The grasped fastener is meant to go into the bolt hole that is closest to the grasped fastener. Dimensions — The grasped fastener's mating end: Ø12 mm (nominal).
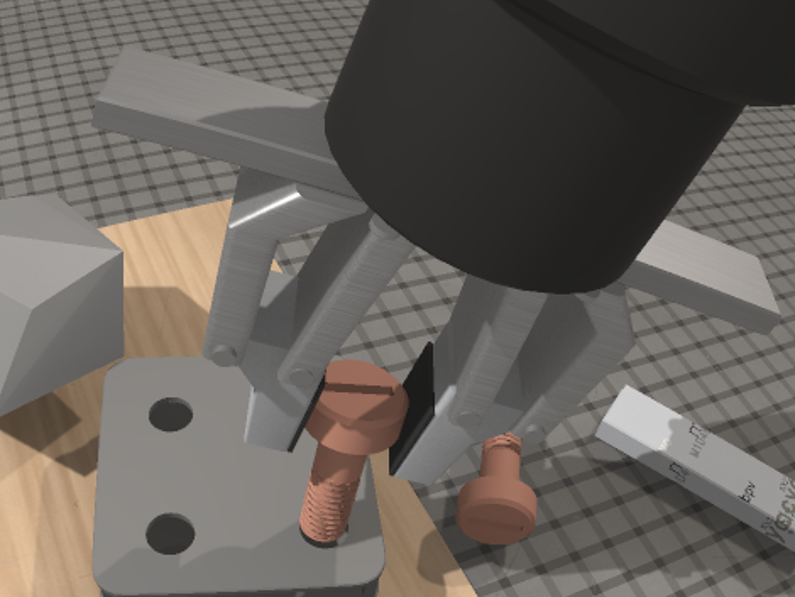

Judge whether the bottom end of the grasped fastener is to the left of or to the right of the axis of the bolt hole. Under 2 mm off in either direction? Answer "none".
none
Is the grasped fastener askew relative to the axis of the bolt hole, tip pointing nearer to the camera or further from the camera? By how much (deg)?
Nearer, 10°
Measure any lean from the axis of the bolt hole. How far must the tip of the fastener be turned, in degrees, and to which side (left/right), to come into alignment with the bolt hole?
5 degrees, right
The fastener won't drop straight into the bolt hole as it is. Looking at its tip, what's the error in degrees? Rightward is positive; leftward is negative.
-5°
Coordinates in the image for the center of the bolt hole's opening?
(324, 527)
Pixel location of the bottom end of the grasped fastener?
(322, 525)
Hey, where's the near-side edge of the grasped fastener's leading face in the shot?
(320, 542)
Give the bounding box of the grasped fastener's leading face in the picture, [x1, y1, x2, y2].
[299, 508, 344, 542]
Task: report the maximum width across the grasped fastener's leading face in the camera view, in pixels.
46 px
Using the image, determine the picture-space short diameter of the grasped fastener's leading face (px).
33 px
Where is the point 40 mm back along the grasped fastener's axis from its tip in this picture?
(354, 404)
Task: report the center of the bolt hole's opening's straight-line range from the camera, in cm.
22.5 cm
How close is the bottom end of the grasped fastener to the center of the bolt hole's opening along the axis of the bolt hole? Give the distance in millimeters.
2.5 mm
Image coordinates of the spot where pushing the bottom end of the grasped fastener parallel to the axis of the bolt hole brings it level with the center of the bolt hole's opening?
(321, 530)
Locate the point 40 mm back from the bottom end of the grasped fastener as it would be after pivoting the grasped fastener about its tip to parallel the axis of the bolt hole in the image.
(335, 424)
